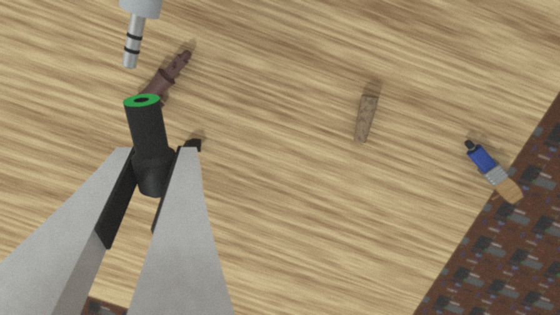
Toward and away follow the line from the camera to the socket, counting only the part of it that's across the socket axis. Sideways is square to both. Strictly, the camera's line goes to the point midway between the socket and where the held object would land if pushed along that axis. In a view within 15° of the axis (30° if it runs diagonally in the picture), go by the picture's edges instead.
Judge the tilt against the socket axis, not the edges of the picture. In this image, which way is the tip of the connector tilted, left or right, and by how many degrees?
Left, 21 degrees
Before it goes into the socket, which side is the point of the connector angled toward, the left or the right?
It's angled toward the left.
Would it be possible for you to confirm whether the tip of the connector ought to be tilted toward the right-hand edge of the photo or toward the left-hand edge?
It ought to be tilted toward the right-hand edge.
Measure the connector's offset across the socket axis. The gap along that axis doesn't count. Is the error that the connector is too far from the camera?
Yes
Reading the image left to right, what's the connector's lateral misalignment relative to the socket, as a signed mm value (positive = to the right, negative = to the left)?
-1.2 mm
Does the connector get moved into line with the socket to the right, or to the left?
right
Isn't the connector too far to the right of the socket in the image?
No
